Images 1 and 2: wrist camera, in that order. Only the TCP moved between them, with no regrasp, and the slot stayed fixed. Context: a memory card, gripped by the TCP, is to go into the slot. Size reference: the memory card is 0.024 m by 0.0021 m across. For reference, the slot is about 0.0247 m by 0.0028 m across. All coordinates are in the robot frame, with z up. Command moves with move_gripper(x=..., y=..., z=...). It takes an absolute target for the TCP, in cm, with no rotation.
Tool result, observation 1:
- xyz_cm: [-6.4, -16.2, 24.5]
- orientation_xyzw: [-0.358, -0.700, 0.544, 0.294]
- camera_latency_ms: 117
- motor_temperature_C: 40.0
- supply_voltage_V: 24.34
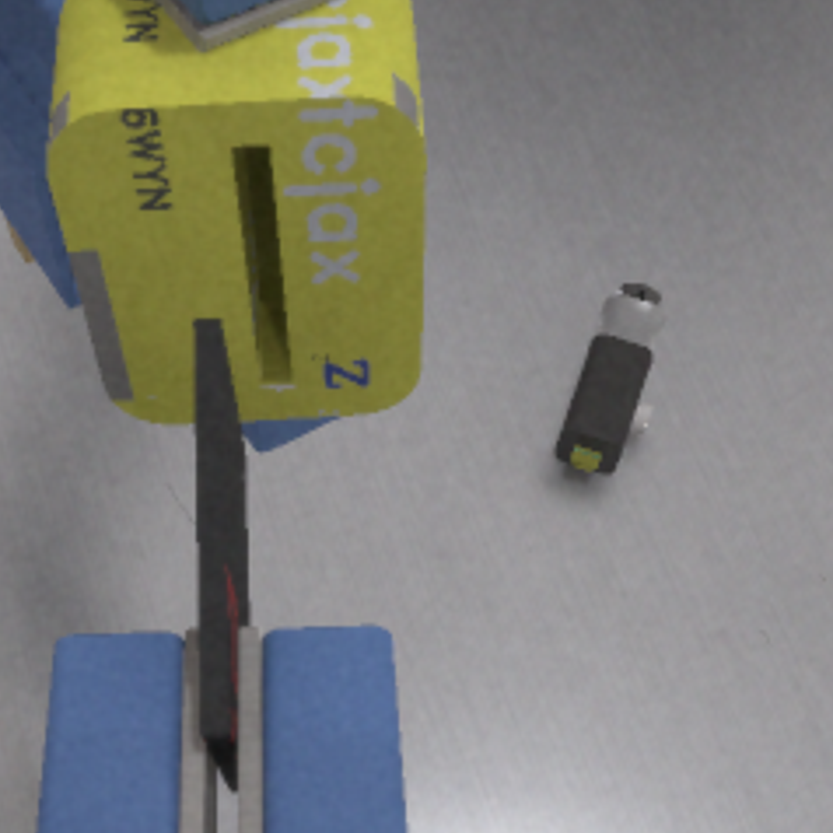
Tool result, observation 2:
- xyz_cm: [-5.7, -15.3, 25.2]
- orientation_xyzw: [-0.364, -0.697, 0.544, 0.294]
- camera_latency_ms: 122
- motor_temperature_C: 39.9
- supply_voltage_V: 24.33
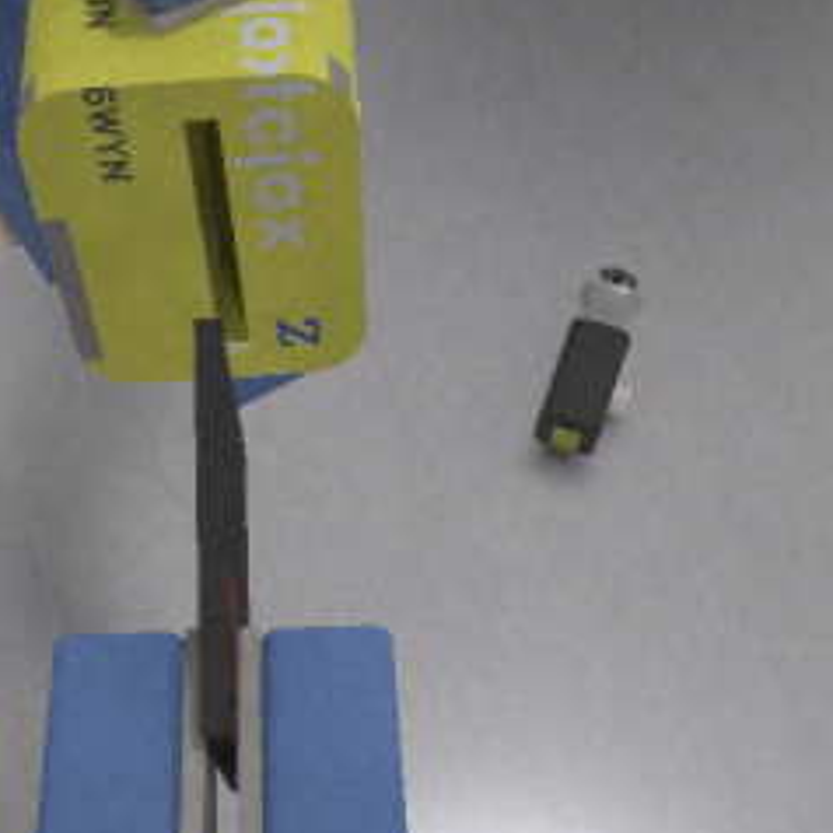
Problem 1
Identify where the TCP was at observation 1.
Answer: [-6.4, -16.2, 24.5]
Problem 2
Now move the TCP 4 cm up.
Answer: move_gripper(x=-5.7, y=-15.3, z=29.2)
